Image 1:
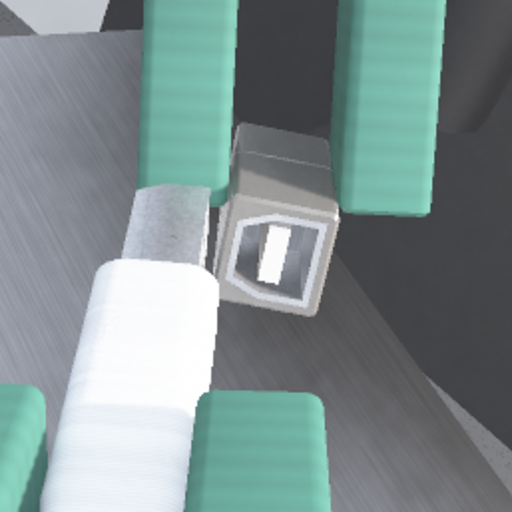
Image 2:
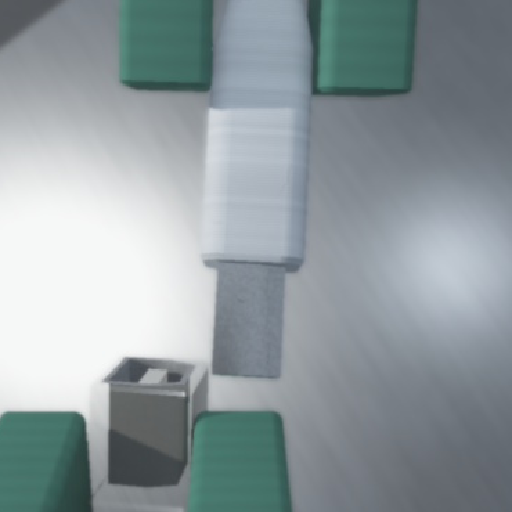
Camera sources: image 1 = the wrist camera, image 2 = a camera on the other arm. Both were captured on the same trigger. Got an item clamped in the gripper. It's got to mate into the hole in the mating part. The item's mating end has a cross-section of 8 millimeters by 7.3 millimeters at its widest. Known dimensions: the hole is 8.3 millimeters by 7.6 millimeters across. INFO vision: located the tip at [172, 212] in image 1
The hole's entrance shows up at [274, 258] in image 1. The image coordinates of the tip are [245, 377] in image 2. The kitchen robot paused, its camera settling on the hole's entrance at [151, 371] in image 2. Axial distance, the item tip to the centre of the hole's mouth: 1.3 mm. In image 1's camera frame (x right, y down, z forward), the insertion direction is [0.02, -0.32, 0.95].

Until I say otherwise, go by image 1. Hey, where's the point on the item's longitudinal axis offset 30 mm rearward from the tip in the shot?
[127, 461]

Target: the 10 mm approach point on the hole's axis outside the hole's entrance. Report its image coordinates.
[274, 303]

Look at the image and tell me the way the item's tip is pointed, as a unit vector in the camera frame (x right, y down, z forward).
[0.07, -0.60, 0.80]

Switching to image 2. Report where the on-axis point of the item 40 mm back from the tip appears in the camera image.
[264, 27]

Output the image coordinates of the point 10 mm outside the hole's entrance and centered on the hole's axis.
[153, 285]

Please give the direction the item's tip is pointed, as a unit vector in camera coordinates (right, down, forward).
[-0.06, 0.98, -0.17]

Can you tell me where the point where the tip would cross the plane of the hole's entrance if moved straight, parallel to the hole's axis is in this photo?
[245, 389]

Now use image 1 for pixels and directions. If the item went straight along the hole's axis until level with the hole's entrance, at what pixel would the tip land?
[173, 207]

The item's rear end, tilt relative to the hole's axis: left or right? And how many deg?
left, 1°

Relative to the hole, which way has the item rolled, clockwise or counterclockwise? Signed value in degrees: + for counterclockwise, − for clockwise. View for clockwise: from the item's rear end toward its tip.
7

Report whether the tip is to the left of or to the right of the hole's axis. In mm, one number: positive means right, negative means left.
-11

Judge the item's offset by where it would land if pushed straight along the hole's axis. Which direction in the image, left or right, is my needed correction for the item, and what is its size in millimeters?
Right, 11 mm

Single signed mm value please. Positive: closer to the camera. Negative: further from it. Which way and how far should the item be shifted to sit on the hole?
-5

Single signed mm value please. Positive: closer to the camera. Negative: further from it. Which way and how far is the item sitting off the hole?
5

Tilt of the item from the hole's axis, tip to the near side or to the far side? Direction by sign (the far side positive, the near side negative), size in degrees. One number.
-18

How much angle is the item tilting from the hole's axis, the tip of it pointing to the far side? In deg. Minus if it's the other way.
-18
